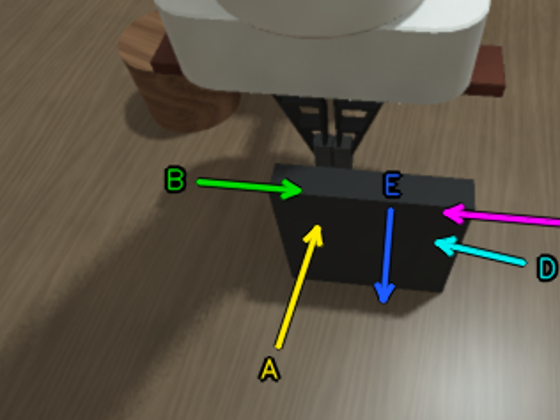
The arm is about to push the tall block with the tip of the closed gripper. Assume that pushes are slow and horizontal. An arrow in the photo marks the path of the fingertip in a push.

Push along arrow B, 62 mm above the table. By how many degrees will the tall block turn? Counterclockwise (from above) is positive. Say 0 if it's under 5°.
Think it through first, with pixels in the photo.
The push goes from [199, 182] to [298, 190].
In the photo, it goes mostly right.
The center of mass is at [369, 236]. Projected to the push's height, it's at [371, 196].
The push's line passes through the center of mass.
Pushing right, through the center of mass, slides it with almost no turn.
Answer: 0
